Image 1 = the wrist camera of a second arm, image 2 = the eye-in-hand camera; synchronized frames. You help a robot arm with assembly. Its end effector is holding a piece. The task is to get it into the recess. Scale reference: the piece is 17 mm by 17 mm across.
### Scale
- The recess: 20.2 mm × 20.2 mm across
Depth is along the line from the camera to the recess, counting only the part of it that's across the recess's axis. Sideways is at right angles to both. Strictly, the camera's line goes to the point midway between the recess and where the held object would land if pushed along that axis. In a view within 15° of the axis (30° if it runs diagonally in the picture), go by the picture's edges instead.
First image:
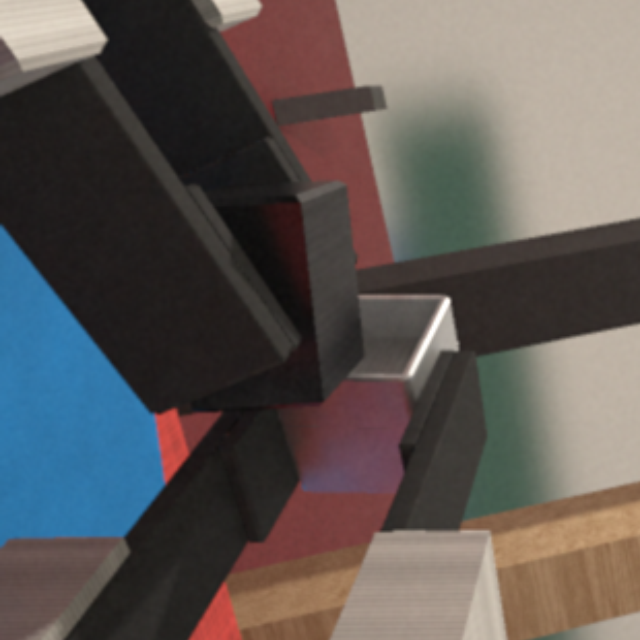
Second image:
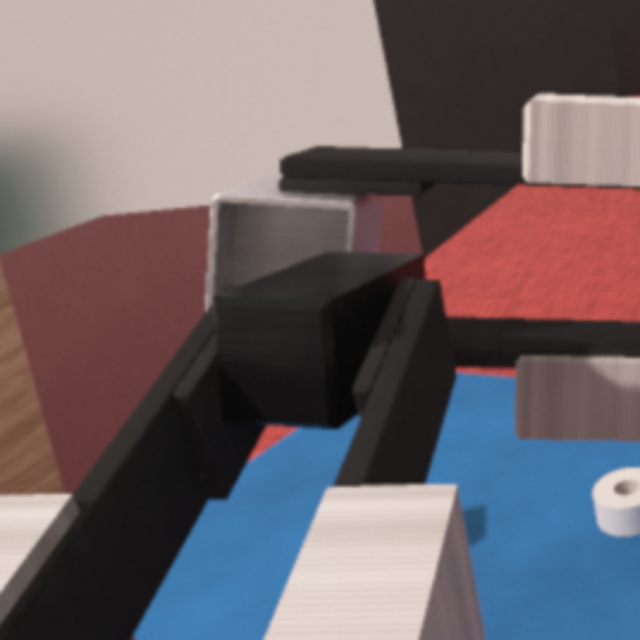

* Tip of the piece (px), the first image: (285, 387)
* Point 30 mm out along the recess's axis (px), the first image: (321, 165)
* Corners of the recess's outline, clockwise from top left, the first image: (329, 297), (442, 298), (402, 374), (272, 373)
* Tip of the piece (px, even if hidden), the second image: (380, 303)
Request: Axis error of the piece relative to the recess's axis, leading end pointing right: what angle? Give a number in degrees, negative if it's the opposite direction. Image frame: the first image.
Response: -8
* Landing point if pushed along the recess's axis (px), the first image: (290, 402)
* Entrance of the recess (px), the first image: (363, 333)
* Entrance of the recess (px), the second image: (280, 267)
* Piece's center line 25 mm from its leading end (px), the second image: (287, 355)
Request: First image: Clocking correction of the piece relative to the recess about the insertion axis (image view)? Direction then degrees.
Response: CW 7 deg
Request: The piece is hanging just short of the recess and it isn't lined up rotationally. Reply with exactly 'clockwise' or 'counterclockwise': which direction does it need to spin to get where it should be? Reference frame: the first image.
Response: clockwise
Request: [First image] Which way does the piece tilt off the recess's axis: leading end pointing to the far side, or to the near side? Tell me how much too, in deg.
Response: Near side, 16°
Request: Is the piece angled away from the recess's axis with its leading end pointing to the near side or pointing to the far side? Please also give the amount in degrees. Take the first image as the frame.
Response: Near side, 16°
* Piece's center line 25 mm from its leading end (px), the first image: (264, 215)
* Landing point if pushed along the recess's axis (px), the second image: (383, 299)
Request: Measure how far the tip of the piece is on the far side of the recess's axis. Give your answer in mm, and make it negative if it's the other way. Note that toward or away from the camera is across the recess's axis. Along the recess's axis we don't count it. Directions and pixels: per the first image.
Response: -11.8
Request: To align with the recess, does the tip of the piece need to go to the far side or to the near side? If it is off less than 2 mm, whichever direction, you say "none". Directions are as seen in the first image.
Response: Far side
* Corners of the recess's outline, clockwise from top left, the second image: (218, 201), (349, 210), (340, 332), (211, 325)
